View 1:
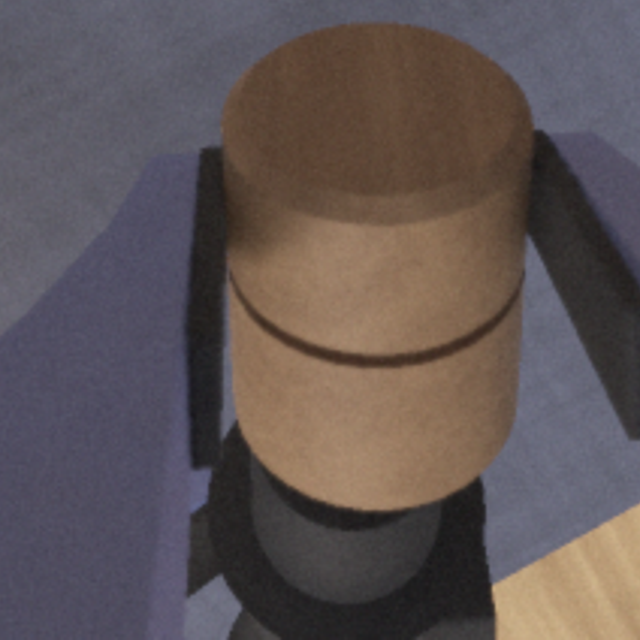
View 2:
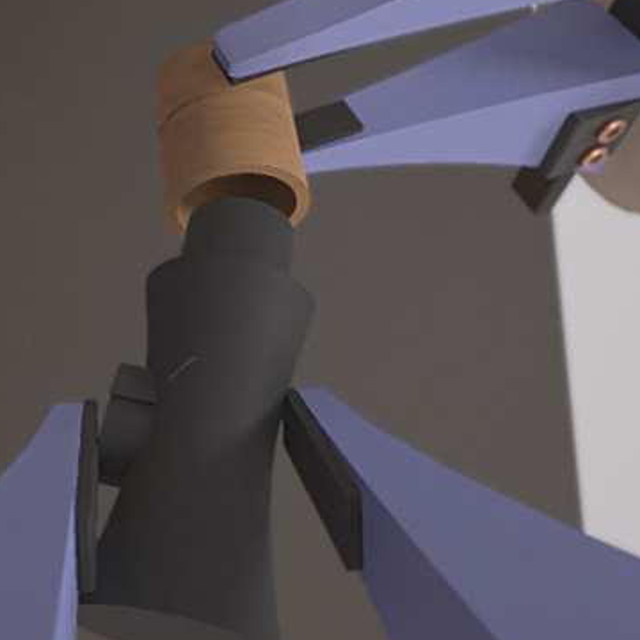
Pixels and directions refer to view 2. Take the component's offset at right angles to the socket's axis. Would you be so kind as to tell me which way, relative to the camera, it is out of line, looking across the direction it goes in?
Toward the camera
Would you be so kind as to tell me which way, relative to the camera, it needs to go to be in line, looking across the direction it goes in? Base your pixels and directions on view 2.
Away from the camera
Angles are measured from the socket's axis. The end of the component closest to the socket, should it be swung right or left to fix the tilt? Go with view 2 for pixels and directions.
It should be swung left.
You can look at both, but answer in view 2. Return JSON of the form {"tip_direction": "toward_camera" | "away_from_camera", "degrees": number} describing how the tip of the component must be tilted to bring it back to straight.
{"tip_direction": "toward_camera", "degrees": 3}
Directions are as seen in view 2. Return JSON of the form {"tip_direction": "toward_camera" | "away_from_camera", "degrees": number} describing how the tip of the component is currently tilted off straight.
{"tip_direction": "away_from_camera", "degrees": 3}
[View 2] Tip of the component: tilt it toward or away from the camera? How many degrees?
Toward, 3°
